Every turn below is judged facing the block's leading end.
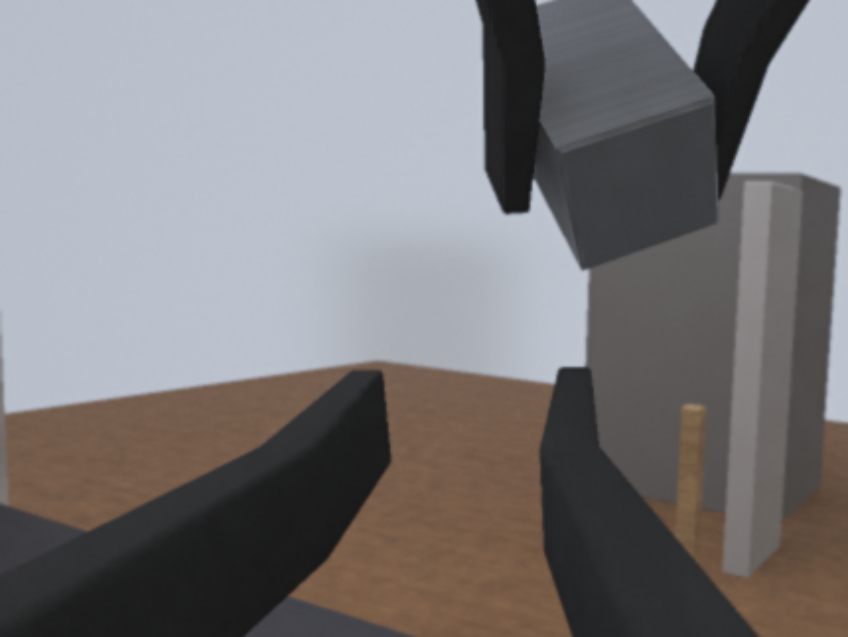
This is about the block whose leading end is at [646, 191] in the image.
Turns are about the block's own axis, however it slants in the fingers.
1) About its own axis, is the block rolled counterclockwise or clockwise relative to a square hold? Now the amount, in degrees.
Counterclockwise, 17 degrees
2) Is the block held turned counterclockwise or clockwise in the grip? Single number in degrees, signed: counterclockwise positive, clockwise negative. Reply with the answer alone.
+17
